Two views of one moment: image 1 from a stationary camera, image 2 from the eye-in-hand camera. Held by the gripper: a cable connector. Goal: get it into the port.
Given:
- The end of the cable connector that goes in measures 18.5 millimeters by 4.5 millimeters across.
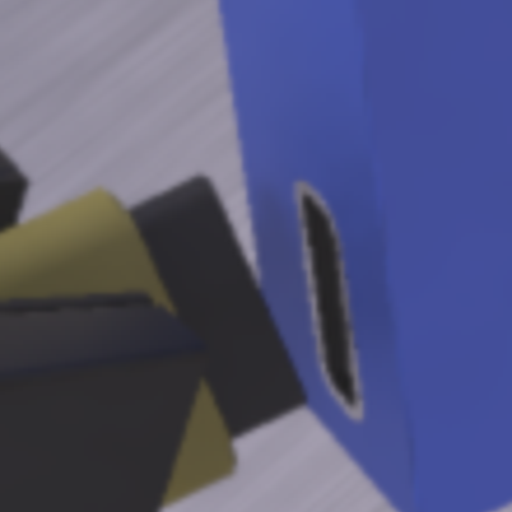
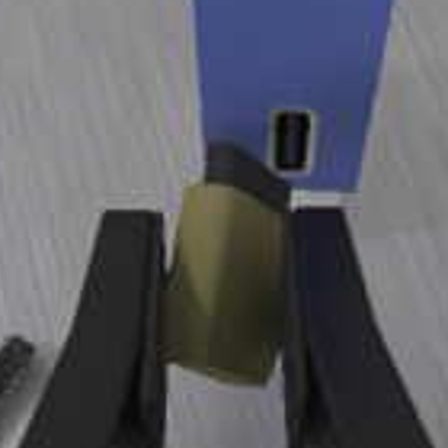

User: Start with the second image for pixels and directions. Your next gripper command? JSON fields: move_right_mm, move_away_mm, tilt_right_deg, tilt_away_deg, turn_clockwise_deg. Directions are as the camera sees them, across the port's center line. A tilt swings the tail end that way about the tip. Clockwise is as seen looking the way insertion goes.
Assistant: {"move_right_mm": 5.3, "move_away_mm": -0.9, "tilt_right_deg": 6, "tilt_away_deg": -8, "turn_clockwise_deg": 30}
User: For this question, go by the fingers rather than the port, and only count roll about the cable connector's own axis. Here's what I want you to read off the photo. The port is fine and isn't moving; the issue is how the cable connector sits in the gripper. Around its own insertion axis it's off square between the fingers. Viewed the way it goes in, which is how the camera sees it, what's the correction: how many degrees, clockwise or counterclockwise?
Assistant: 31 degrees clockwise
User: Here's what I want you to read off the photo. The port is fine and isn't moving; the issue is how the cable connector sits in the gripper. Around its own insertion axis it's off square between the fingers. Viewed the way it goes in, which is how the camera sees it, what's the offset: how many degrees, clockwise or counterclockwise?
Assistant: 31 degrees counterclockwise
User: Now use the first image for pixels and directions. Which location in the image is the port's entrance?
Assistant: (330, 301)
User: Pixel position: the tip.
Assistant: (256, 288)
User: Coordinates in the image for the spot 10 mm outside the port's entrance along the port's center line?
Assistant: (206, 355)
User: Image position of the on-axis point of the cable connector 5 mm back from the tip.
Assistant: (194, 318)
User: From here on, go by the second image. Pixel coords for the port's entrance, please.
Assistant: (291, 143)
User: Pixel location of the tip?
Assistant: (252, 165)
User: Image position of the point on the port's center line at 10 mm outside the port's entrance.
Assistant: (288, 207)
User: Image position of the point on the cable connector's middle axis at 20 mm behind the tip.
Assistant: (229, 302)
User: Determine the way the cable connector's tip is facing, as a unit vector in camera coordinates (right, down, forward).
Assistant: [0.18, -0.89, 0.41]
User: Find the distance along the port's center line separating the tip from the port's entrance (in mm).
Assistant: 3.3
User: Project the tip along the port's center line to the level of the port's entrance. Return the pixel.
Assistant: (254, 144)
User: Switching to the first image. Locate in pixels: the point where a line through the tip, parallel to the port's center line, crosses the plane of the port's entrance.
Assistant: (296, 271)
